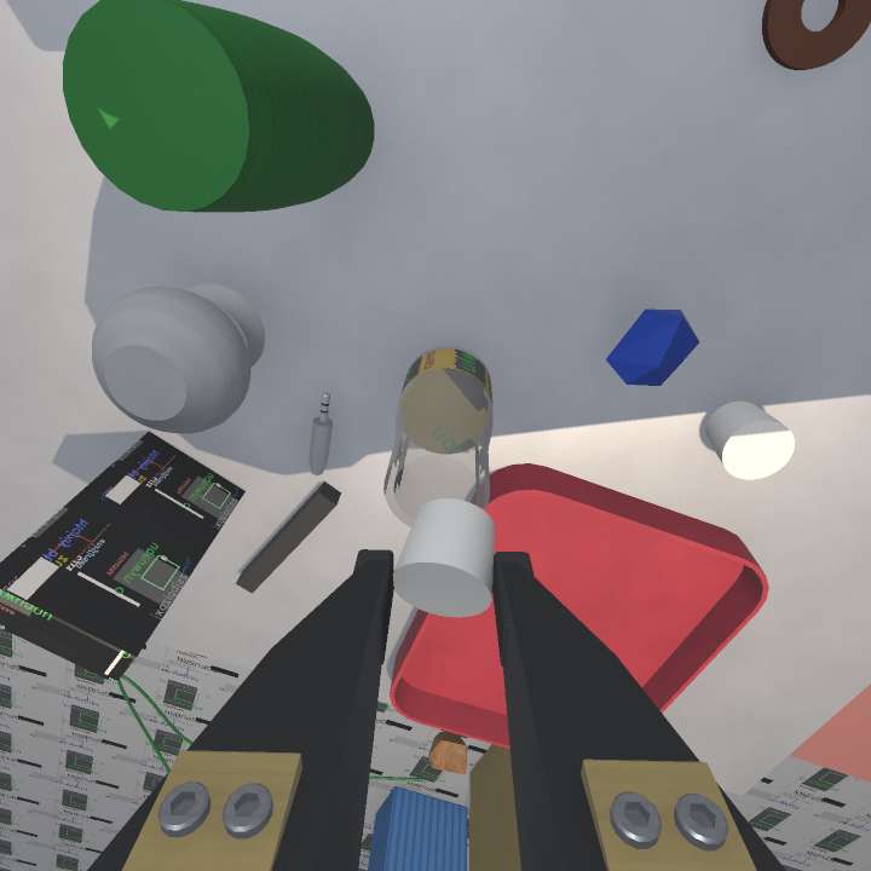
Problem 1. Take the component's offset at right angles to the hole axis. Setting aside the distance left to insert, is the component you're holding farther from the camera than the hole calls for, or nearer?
Farther
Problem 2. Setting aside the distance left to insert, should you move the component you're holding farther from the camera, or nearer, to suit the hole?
Nearer
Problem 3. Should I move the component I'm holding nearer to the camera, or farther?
I should move it nearer.
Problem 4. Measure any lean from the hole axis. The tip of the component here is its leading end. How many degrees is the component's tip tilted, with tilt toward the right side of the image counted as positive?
7°
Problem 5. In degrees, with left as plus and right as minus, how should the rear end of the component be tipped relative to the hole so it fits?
-7°
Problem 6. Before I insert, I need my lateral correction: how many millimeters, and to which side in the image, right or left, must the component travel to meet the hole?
6.4 mm, left
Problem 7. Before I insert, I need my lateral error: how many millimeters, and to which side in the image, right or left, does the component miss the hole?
6.4 mm, right
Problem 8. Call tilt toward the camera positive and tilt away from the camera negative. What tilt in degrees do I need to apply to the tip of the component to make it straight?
-16°
